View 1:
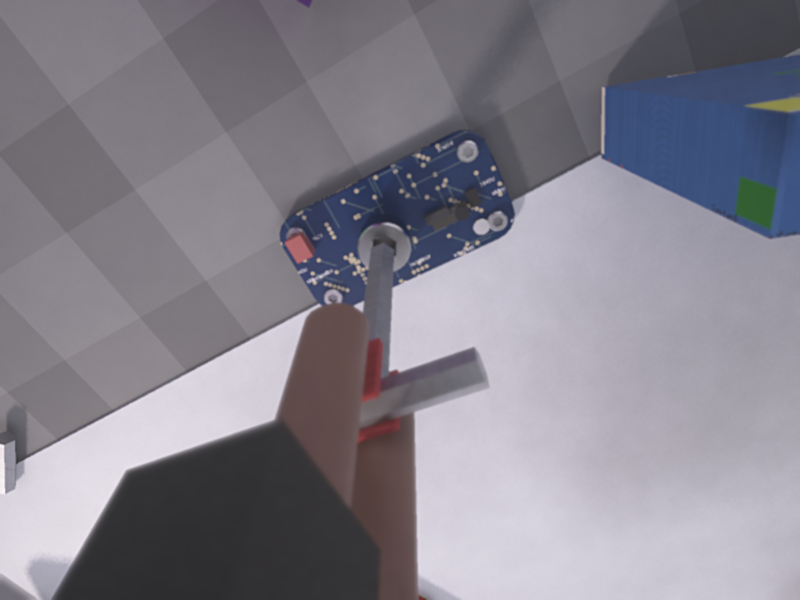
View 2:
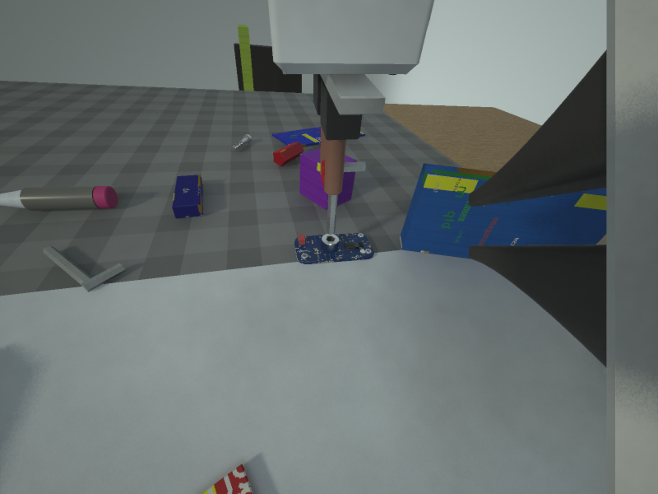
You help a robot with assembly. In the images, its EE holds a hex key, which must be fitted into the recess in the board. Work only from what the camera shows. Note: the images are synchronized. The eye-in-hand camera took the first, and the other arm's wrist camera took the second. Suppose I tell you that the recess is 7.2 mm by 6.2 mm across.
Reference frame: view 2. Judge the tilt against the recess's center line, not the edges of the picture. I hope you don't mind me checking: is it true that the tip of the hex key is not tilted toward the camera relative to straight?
Yes
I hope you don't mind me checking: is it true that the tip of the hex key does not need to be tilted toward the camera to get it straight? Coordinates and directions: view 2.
No
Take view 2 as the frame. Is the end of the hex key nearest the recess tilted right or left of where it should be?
right
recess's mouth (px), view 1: (384, 249)
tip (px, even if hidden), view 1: (382, 254)
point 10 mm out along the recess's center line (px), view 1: (383, 262)
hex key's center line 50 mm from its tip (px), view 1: (370, 385)
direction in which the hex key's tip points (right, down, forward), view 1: [0.01, -0.52, 0.86]
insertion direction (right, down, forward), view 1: [-0.01, -0.42, 0.91]
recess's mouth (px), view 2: (330, 238)
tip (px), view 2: (330, 232)
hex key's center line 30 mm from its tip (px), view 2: (332, 200)
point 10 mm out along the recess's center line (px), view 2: (331, 228)
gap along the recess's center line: 5.8 mm
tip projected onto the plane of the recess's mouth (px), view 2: (330, 238)
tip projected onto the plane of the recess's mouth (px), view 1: (382, 246)
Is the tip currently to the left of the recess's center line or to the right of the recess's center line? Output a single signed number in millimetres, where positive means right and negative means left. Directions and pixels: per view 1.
-0.4
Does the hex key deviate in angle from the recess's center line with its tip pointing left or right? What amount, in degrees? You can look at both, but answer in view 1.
right, 1°
